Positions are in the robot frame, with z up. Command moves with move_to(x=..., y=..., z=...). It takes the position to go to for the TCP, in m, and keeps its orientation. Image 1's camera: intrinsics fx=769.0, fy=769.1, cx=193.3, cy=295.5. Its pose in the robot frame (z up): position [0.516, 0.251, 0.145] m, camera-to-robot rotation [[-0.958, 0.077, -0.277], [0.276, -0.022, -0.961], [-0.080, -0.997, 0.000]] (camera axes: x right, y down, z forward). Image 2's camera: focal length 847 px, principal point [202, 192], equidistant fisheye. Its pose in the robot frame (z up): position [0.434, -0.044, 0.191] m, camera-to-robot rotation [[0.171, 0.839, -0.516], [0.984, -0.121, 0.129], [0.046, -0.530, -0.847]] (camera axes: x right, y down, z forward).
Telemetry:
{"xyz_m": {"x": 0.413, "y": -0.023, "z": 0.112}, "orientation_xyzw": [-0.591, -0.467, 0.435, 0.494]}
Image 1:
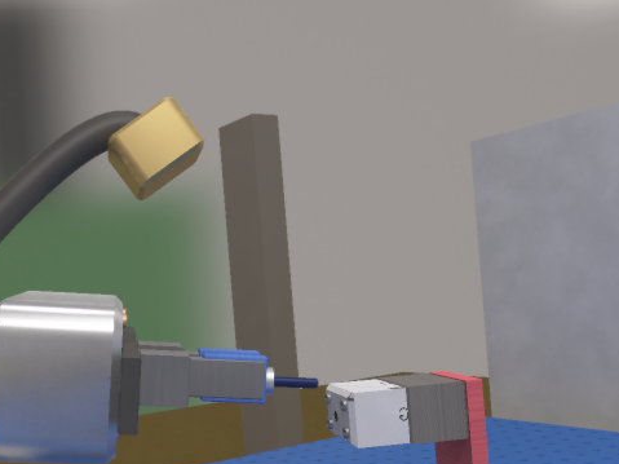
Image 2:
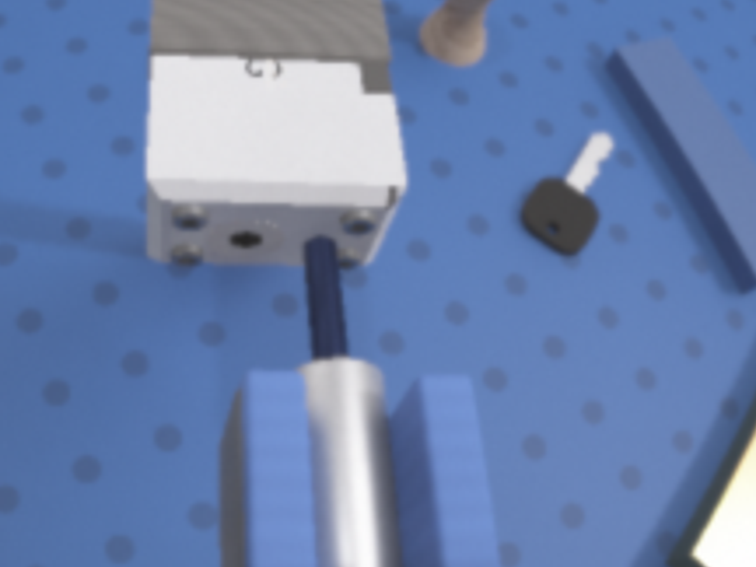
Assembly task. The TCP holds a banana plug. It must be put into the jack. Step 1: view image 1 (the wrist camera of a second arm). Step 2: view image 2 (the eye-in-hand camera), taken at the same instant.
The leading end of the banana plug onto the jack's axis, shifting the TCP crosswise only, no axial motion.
move_to(x=0.412, y=-0.030, z=0.097)
